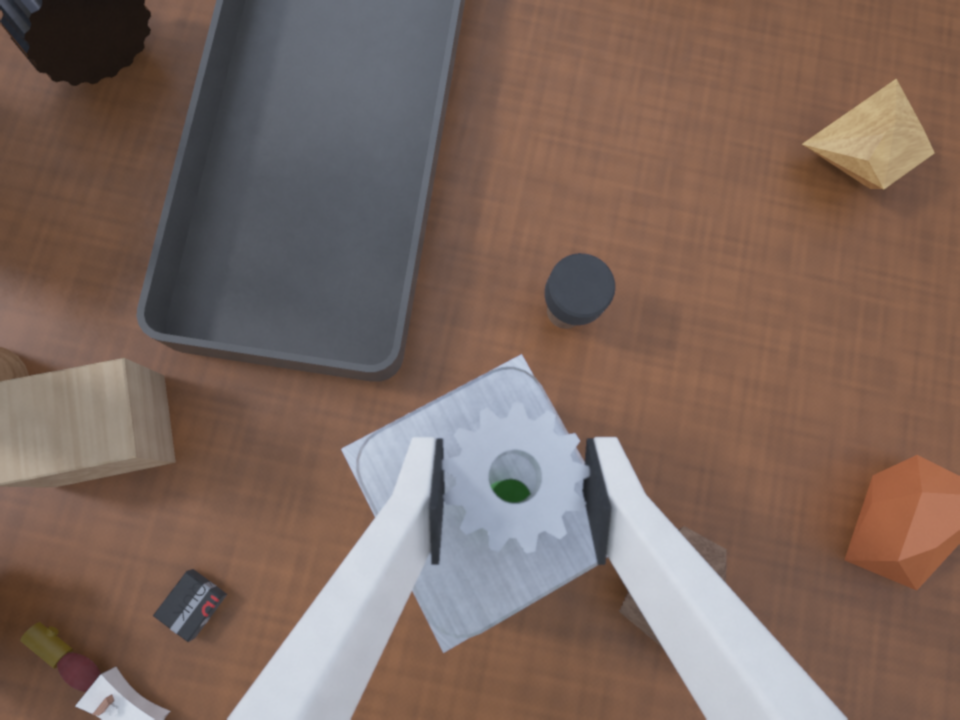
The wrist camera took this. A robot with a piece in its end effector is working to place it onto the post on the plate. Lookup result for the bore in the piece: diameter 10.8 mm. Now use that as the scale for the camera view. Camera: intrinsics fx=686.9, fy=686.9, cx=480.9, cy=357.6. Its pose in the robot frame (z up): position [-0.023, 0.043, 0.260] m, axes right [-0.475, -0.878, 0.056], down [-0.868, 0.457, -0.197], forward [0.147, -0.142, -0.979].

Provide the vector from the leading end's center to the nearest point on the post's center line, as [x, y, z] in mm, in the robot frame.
[-4.0, 2.3, 0.0]
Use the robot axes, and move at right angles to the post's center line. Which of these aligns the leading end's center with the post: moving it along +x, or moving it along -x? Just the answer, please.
-x
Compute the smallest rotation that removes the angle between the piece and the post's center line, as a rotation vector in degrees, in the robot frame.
[3, -2, 0]
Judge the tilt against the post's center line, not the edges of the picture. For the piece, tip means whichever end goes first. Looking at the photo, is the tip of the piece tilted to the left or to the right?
To the right.
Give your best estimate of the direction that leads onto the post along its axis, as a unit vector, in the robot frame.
[0.00, 0.00, -1.00]
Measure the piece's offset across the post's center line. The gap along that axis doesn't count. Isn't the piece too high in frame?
Yes
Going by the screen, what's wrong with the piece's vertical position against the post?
It's high
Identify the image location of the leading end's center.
(511, 478)
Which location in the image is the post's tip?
(511, 499)
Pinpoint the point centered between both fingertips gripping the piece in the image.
(514, 464)
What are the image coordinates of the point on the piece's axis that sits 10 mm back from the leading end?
(514, 477)
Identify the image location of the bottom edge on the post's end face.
(511, 521)
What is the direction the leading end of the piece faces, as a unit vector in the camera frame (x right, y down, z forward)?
[0.00, 0.20, 0.98]
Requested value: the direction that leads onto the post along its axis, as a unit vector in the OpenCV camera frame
[-0.06, 0.20, 0.98]
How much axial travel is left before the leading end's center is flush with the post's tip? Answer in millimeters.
Hard to tell from nearly end-on: probably 0 to 7 mm. A look from the side would settle it.
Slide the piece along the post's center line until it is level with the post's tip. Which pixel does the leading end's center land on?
(511, 478)
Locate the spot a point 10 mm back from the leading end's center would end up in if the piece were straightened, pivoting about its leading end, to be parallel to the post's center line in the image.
(516, 477)
